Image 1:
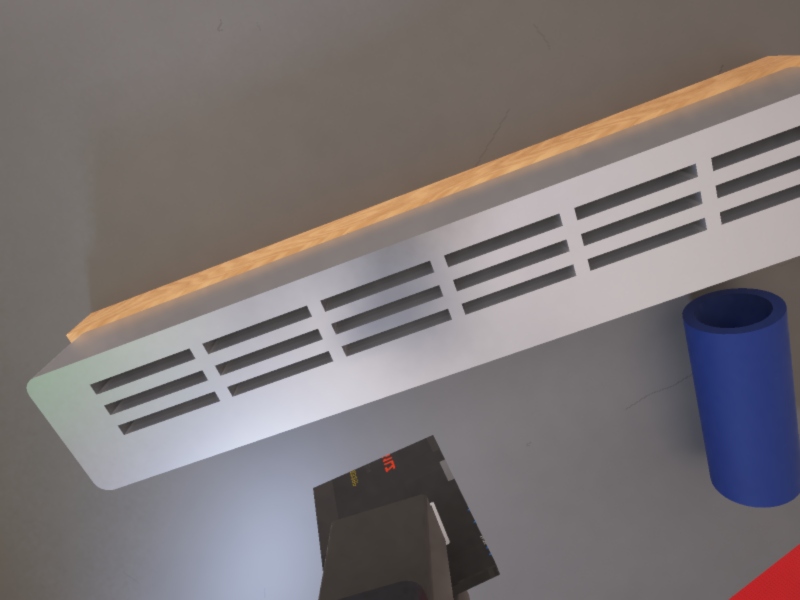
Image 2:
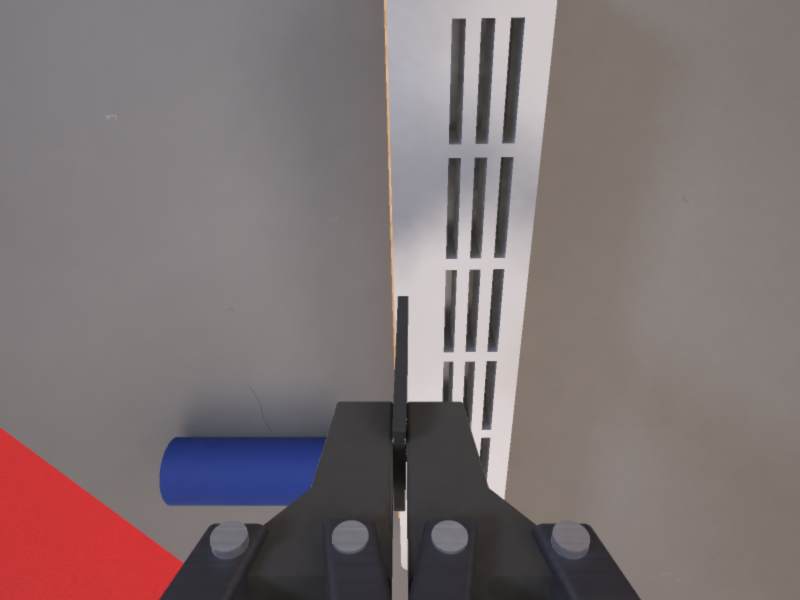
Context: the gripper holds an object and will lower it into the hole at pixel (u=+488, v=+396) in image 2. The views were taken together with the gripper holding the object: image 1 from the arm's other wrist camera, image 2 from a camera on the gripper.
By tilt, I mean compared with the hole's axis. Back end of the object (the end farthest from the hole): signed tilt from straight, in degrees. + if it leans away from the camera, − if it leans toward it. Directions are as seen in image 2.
10°
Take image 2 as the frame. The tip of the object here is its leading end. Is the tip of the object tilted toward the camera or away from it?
toward
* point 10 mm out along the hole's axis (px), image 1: [513, 255]
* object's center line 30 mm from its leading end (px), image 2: [399, 464]
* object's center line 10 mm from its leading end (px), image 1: [385, 500]
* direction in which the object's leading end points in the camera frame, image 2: [0.02, -0.65, 0.76]
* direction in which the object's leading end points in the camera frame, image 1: [-0.22, -0.34, 0.92]
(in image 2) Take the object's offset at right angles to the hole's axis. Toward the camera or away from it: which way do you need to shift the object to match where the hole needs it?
Away
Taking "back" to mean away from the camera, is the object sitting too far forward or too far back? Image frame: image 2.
too far forward
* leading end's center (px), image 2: [403, 339]
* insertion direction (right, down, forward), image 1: [-0.03, -0.38, 0.92]
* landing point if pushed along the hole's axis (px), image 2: [402, 281]
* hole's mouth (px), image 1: [503, 240]
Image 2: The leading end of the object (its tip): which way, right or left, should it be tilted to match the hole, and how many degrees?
Left, 3°
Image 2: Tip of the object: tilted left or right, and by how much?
Right by 3°
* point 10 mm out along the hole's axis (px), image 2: [494, 421]
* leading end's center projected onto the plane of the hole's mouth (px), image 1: [376, 391]
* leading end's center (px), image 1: [375, 464]
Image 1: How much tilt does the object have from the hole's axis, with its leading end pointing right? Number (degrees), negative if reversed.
-11
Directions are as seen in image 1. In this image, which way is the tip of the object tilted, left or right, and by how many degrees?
Left, 11 degrees
